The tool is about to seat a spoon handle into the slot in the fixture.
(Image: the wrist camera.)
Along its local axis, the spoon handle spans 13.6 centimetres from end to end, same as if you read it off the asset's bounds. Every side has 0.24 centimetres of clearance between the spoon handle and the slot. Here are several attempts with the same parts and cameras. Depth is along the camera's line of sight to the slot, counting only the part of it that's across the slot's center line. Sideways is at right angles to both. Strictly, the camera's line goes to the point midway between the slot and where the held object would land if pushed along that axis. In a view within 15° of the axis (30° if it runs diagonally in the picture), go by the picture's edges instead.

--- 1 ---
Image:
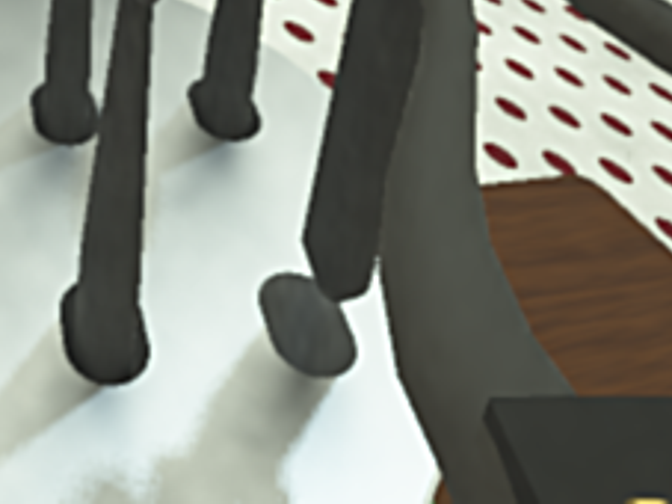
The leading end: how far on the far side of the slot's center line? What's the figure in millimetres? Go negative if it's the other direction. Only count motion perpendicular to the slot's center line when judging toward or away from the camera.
1
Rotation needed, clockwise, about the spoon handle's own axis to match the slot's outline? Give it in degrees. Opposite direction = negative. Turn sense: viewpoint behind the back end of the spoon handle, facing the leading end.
0.0
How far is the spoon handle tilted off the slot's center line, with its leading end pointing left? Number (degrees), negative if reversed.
0.0
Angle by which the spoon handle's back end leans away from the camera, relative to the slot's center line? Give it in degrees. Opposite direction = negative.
0.1
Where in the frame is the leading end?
(330, 280)
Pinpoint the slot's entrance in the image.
(306, 322)
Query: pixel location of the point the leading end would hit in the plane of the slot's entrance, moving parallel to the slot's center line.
(321, 319)

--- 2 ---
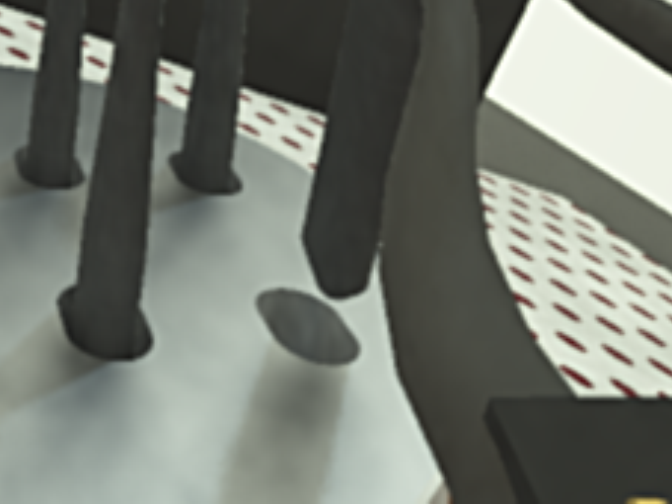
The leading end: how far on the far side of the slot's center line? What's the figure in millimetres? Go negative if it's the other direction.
1
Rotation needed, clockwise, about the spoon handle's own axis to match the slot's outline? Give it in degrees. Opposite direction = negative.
-4.2
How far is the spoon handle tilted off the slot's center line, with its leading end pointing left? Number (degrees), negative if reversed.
3.1
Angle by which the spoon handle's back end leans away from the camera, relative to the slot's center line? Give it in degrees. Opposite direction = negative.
-18.8
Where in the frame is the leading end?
(329, 277)
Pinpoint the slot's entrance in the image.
(306, 324)
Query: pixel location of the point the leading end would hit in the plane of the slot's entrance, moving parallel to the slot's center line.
(322, 324)

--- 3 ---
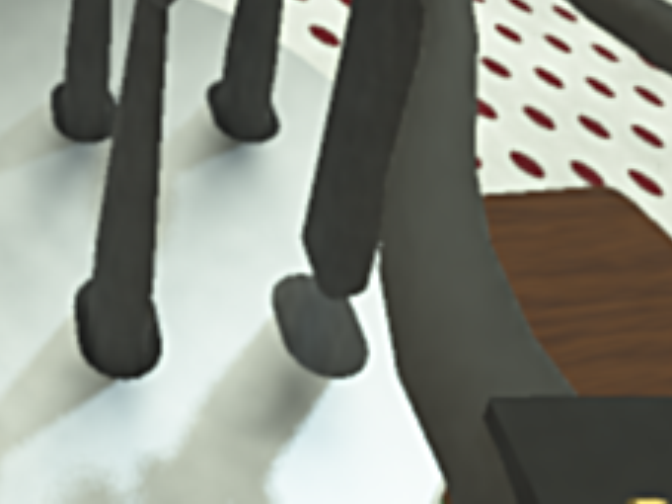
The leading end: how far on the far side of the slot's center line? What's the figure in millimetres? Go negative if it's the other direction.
0
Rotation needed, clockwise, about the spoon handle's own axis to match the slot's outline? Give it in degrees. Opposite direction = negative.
0.0
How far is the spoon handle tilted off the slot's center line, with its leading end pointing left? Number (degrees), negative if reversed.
0.0
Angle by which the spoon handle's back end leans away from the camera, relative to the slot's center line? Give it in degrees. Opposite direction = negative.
0.0
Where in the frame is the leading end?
(329, 277)
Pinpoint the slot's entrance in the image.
(318, 323)
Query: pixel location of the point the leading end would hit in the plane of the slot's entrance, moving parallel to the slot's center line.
(318, 323)

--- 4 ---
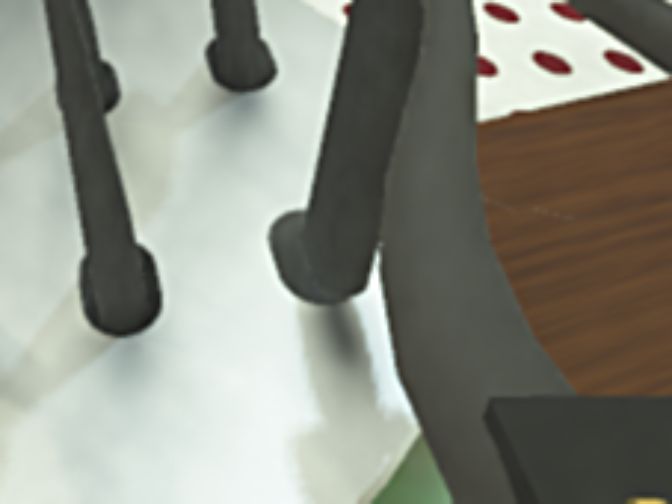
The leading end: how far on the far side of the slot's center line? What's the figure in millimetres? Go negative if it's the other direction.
-7
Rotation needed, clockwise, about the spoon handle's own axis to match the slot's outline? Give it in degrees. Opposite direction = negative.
0.0
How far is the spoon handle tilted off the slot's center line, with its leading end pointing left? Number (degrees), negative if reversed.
12.4
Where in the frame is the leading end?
(329, 277)
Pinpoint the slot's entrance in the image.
(314, 254)
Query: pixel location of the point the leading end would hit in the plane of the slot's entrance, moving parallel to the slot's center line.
(331, 295)

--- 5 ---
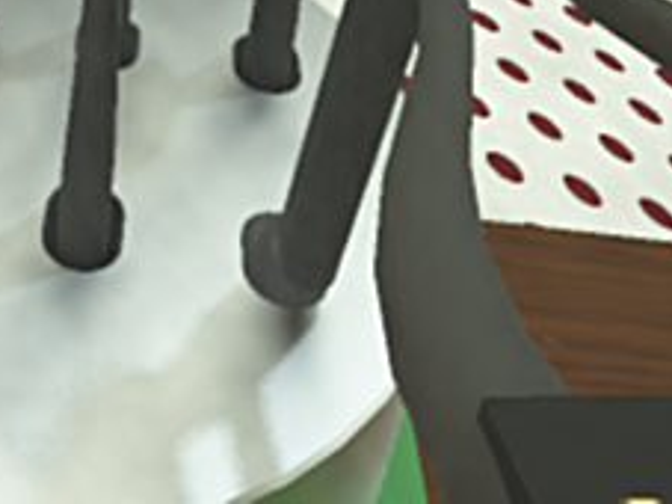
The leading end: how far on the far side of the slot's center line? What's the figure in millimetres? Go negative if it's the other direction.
-4
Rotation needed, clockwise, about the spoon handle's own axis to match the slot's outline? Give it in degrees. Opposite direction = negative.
0.4
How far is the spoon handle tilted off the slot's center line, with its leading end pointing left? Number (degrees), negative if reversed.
3.5
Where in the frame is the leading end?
(299, 271)
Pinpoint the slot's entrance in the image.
(283, 257)
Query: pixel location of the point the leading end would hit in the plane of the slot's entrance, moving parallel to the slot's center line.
(297, 282)

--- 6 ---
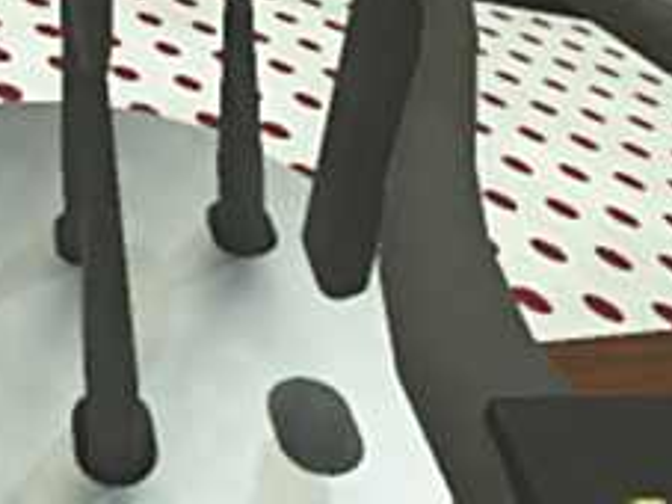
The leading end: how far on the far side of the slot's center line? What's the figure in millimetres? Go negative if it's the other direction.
2
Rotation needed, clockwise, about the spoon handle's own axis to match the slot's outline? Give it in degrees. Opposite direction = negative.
1.1
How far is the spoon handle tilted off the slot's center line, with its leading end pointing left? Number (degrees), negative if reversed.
8.4
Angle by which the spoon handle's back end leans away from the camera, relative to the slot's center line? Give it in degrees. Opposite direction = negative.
-8.8
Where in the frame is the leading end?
(329, 277)
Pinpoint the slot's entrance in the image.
(314, 423)
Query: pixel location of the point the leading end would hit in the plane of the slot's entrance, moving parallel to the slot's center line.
(327, 417)

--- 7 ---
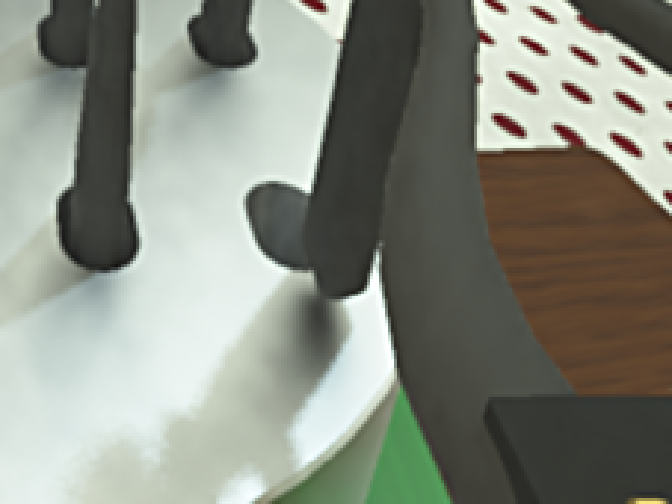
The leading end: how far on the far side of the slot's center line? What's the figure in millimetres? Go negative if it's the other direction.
-10
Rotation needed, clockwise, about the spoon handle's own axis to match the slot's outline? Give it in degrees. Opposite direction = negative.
0.0
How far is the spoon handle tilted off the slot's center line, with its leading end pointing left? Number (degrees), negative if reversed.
0.0
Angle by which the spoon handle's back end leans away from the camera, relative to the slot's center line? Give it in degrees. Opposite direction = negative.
0.0
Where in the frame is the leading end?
(329, 277)
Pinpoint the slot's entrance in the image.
(288, 224)
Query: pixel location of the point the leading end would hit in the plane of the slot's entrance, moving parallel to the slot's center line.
(326, 291)

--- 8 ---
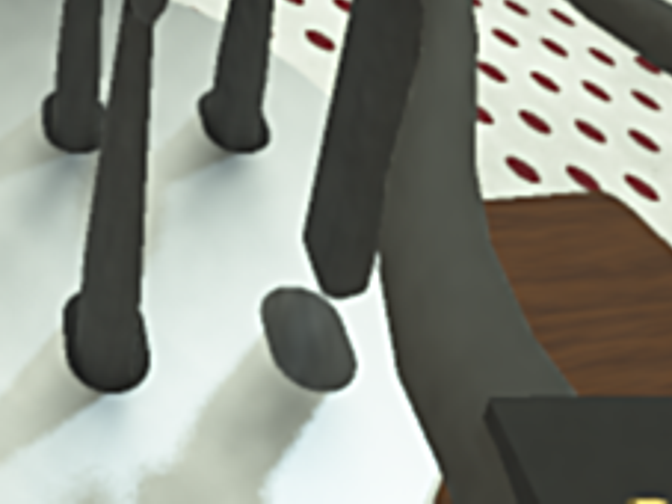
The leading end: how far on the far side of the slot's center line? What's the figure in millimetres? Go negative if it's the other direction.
2
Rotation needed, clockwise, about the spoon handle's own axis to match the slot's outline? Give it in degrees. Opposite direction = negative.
0.0
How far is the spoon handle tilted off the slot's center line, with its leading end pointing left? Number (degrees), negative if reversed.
-0.1
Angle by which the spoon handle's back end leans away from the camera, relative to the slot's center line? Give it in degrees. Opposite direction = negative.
0.0
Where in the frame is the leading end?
(330, 277)
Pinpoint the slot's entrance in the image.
(307, 336)
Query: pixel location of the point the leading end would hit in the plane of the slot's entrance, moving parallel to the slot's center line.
(317, 330)
